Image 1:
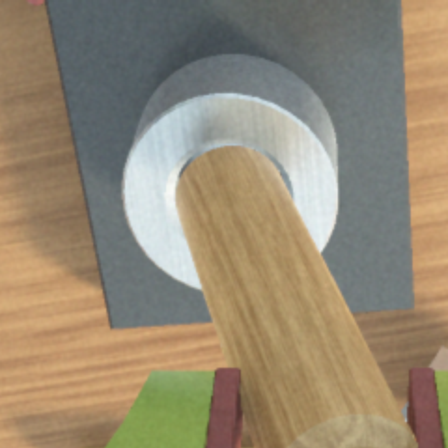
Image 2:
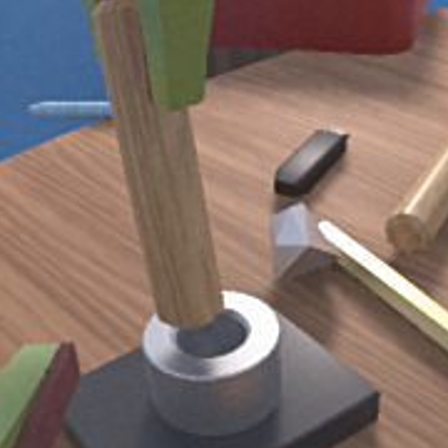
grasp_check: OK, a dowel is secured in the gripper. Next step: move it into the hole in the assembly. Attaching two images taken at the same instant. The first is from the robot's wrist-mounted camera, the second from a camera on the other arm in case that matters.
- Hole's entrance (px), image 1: [230, 200]
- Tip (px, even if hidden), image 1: [227, 191]
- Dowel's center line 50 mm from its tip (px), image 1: [315, 403]
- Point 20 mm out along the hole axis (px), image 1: [219, 269]
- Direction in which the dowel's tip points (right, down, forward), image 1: [-0.23, -0.57, 0.79]
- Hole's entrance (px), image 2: [210, 331]
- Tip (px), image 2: [192, 317]
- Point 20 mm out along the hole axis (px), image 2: [201, 250]
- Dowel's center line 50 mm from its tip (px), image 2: [143, 72]
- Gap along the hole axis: 5 mm
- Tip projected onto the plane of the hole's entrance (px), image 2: [195, 337]
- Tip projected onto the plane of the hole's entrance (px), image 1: [229, 175]
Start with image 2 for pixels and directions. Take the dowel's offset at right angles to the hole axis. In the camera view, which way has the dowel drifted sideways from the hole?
To the left
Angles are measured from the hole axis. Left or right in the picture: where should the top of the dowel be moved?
Right
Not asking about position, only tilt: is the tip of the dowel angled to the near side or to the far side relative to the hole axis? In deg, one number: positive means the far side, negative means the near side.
-13
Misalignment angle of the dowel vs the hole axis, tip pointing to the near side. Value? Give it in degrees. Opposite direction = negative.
+13
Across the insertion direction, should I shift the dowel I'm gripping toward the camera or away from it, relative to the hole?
I should shift it away from the camera.
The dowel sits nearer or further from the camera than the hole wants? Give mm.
Nearer, 1 mm.
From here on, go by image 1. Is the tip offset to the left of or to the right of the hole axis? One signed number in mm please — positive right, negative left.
-1
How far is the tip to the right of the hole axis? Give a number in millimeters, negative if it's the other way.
-1
